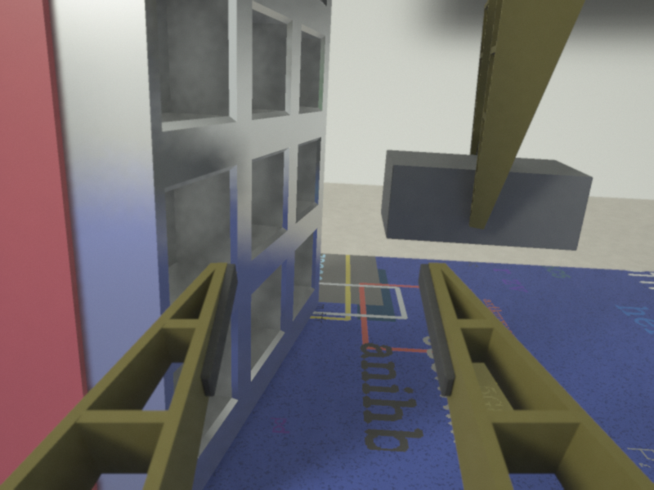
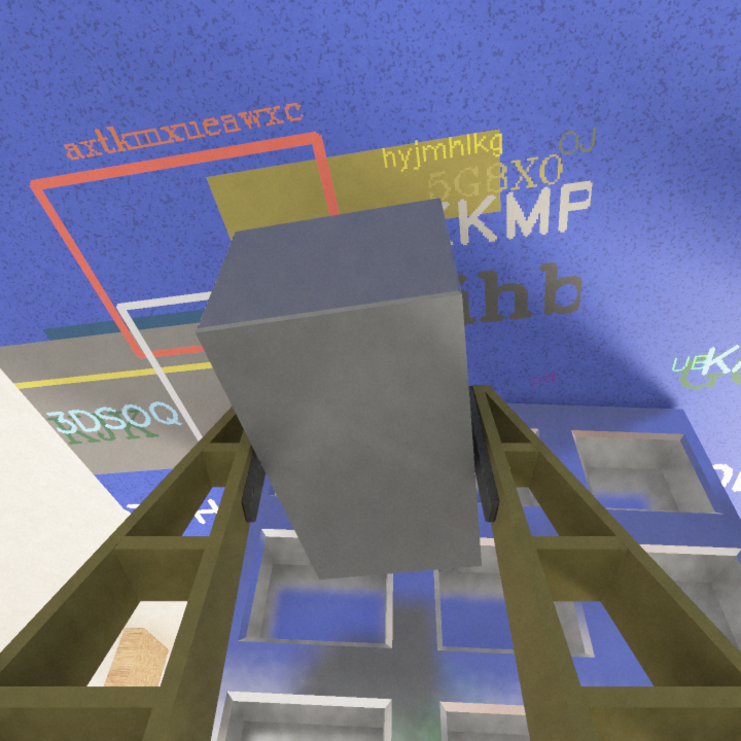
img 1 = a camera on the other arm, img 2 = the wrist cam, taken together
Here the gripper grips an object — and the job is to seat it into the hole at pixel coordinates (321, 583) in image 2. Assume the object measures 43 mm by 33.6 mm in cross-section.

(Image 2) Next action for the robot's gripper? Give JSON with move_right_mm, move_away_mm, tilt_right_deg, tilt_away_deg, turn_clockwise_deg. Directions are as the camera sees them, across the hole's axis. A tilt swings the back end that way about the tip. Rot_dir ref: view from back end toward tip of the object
{"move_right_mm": -24.1, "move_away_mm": 2.4, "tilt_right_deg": 10, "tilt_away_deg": -1, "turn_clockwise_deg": 2}
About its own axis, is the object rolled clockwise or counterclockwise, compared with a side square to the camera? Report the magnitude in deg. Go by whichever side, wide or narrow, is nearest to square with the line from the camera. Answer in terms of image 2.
clockwise, 11°
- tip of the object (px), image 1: (386, 191)
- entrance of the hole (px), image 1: (309, 177)
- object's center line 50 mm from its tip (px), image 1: (490, 198)
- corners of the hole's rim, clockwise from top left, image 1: (298, 148), (320, 140), (317, 202), (296, 219)
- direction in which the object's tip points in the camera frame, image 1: [-1.00, -0.06, 0.02]
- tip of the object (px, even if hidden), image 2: (397, 517)
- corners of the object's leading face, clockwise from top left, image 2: (328, 478), (463, 464), (479, 565), (321, 578)
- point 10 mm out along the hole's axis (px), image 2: (319, 569)
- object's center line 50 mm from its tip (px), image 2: (365, 395)
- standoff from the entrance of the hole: 44.4 mm
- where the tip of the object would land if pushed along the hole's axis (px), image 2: (391, 587)
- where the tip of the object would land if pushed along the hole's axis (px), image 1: (297, 183)
